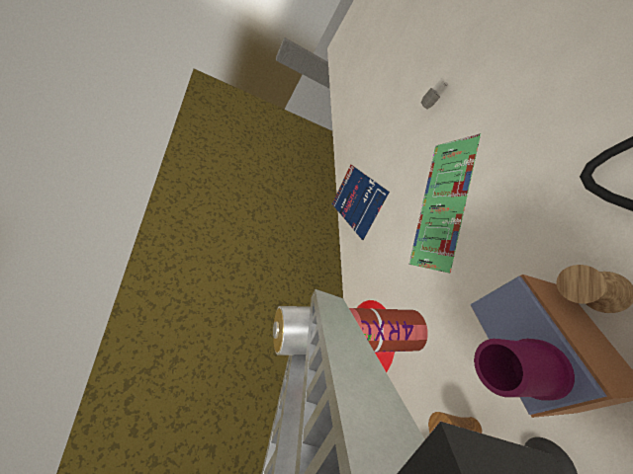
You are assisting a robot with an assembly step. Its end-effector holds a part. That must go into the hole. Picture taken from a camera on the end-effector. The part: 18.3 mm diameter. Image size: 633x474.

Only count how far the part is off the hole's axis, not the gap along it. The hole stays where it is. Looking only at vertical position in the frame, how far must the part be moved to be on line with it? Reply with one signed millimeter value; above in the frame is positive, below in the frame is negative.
-13.6 mm

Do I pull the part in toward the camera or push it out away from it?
Pull it in toward the camera, 9.7 mm.

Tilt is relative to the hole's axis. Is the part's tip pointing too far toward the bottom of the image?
No

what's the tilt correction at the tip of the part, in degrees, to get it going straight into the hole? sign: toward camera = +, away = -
-9°

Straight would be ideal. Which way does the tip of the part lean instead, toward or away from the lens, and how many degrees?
Toward the lens, 9°
